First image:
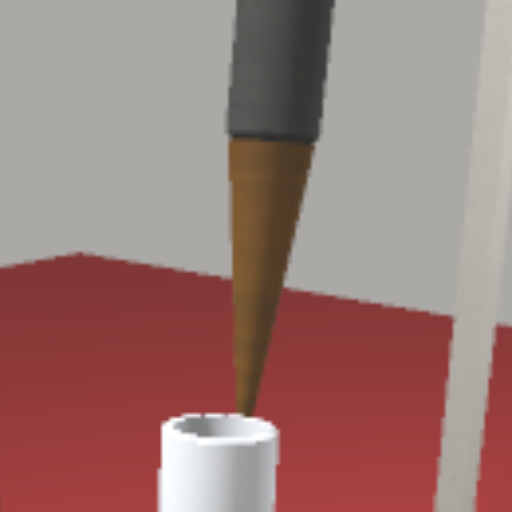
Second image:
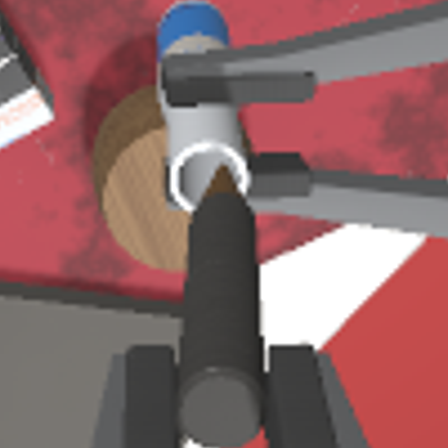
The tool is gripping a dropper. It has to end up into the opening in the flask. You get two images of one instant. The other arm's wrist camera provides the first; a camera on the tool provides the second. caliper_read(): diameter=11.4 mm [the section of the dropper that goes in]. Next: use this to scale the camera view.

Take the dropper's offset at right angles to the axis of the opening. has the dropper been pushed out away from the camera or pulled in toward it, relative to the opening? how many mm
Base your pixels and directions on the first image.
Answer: pulled in toward the camera, 2.7 mm

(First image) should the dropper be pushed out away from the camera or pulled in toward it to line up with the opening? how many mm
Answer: pushed out away from the camera, 2.7 mm

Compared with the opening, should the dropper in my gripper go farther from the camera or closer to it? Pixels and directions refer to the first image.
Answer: It should go farther from the camera.

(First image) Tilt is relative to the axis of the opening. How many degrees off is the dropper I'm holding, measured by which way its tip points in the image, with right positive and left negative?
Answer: -3°

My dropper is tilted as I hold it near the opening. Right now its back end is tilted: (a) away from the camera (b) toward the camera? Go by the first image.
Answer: a

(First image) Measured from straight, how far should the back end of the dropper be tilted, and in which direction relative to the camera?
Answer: 3°, toward the camera

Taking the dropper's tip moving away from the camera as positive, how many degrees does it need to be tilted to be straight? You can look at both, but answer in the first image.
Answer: 3°

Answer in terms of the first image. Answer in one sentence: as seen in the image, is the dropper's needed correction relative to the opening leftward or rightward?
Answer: Its needed correction is leftward.

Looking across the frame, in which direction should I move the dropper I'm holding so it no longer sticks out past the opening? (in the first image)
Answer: To the left.
